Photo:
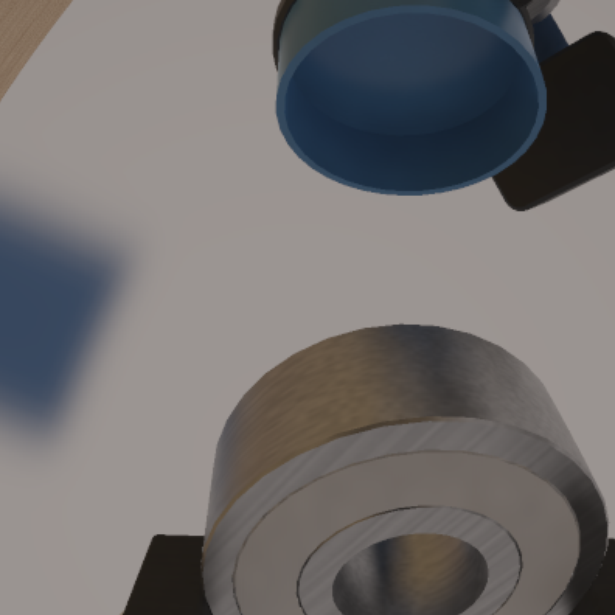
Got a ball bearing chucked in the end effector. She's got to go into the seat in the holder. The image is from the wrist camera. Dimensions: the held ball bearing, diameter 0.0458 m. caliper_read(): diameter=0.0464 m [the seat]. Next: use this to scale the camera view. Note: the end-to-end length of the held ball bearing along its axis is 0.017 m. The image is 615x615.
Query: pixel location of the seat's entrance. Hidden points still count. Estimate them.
[412, 113]

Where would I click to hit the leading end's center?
[392, 483]

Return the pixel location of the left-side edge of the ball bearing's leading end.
[218, 503]

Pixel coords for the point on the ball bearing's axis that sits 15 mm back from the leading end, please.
[408, 574]

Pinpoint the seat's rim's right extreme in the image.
[537, 111]

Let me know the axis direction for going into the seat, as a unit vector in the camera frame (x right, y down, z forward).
[0.02, -0.97, 0.25]

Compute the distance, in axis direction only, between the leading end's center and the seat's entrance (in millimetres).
69.0 mm

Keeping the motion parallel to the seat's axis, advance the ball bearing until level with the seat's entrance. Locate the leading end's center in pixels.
[375, 98]

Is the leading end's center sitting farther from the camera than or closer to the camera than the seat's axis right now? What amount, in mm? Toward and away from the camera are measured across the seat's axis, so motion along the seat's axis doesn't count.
Closer, 4.5 mm

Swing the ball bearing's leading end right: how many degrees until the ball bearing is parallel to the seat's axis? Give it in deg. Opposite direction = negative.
8

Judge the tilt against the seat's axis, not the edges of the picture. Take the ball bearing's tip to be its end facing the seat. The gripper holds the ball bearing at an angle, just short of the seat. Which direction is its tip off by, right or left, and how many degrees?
Left, 8 degrees

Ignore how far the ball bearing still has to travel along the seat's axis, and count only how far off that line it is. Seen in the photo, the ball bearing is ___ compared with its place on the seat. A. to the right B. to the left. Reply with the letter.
B

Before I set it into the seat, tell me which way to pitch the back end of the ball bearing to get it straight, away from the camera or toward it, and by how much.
Away from the camera by 34°

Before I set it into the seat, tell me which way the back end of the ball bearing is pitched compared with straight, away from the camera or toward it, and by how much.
Toward the camera by 34°
